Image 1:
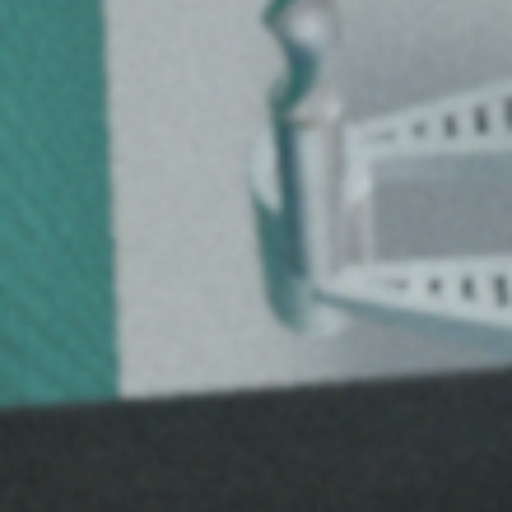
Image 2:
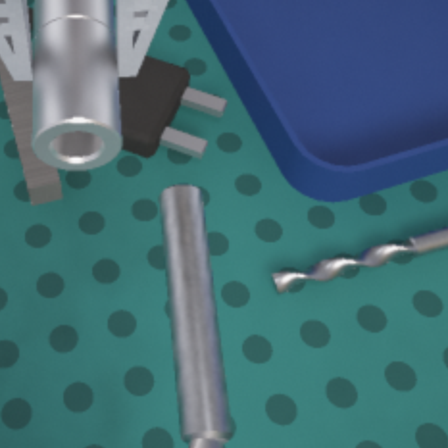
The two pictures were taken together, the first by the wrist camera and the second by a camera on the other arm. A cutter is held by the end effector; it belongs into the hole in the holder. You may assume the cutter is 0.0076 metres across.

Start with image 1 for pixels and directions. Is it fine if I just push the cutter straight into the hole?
Not yet. Shift the cutter 17.9 mm away from the camera. Then slide it straight in.

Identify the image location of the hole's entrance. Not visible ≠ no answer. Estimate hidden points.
(308, 164)

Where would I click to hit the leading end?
(316, 256)

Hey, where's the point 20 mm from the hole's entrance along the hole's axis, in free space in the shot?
(303, 92)

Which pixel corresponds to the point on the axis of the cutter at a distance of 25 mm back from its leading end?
(310, 168)

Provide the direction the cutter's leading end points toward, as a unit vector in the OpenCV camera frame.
[0.02, 0.45, 0.89]

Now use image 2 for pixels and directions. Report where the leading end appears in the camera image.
(180, 192)

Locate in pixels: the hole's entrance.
(77, 147)

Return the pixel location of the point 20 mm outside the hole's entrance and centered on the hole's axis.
(79, 245)

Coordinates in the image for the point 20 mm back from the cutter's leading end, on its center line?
(191, 299)

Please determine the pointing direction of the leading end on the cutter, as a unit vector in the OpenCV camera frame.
[-0.03, -0.86, 0.50]

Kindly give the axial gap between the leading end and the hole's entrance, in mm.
10.6

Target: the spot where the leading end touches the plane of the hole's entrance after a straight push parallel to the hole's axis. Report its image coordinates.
(174, 142)

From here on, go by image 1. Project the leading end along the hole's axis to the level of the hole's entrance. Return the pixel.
(318, 288)
